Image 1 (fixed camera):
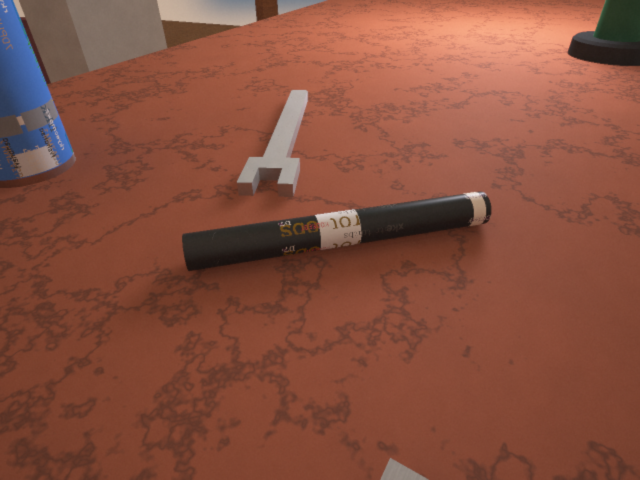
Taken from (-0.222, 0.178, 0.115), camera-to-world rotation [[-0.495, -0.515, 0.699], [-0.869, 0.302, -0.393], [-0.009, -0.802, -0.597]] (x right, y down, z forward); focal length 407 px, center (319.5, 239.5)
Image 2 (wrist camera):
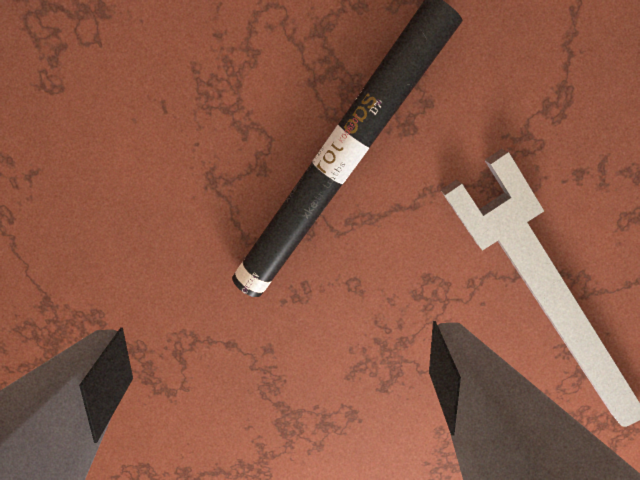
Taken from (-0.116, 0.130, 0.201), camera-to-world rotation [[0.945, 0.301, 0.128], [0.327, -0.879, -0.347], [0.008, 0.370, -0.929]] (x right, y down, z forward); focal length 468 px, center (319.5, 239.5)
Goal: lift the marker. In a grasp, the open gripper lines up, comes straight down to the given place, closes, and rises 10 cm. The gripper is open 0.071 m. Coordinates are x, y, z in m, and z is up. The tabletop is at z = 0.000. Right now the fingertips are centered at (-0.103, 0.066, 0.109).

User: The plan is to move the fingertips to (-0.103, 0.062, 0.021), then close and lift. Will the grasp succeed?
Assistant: No

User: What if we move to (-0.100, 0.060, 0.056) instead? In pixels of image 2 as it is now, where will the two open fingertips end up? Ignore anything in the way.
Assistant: (191, 279) and (397, 274)
